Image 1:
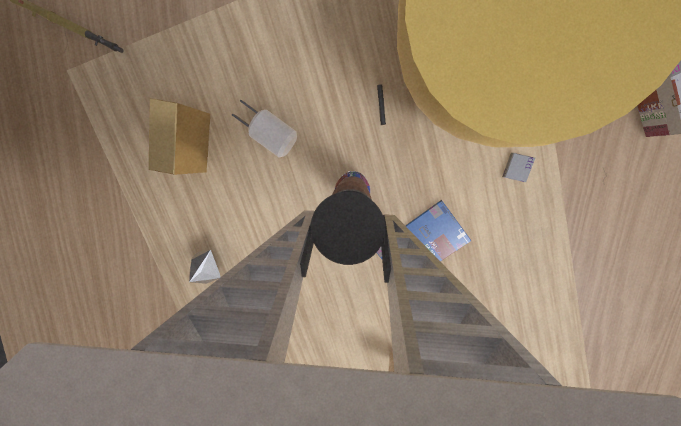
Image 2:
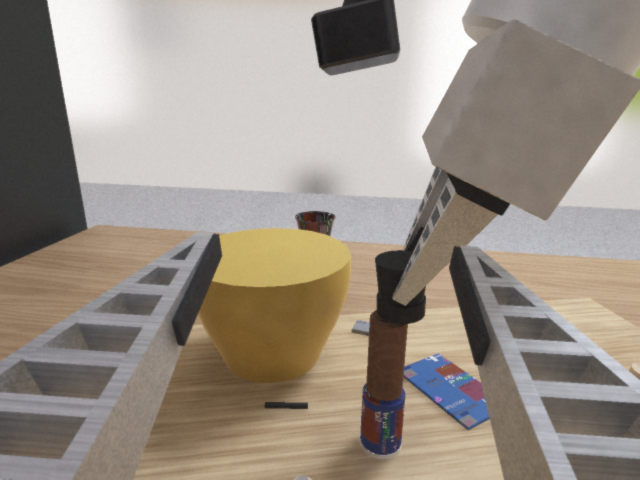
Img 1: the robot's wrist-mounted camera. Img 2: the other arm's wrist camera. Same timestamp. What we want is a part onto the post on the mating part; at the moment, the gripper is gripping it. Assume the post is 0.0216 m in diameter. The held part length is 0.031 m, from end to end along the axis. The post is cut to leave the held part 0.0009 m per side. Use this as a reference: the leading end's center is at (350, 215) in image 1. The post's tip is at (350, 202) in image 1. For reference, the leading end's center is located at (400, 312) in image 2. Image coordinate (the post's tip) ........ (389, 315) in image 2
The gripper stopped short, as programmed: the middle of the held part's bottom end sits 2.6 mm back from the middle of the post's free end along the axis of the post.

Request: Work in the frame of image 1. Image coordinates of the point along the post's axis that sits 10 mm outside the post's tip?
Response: (350, 205)
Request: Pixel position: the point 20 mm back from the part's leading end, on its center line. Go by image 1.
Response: (348, 223)
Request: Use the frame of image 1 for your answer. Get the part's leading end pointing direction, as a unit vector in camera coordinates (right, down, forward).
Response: [0.07, -0.16, 0.98]
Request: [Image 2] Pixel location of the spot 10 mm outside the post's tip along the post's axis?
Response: (390, 299)
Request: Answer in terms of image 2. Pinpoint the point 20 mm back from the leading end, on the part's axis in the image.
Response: (401, 279)
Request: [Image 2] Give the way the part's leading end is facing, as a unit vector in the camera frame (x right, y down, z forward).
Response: [0.03, 0.94, 0.33]
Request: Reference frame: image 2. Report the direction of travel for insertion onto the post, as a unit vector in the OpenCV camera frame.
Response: [-0.01, 0.95, 0.33]
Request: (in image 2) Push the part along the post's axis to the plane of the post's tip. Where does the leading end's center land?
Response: (400, 316)
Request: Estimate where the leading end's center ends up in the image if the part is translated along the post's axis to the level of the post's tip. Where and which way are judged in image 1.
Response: (350, 214)
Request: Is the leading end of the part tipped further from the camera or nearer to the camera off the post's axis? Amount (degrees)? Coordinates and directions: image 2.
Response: further, 1 deg
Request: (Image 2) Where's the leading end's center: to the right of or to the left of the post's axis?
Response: right
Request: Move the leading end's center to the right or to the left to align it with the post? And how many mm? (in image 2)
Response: left, 6.1 mm
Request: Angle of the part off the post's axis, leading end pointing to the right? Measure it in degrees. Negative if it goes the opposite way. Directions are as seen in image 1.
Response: 1
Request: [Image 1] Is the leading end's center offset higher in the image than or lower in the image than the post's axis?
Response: lower
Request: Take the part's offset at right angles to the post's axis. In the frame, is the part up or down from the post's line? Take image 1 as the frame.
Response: It's down from the line in the frame.
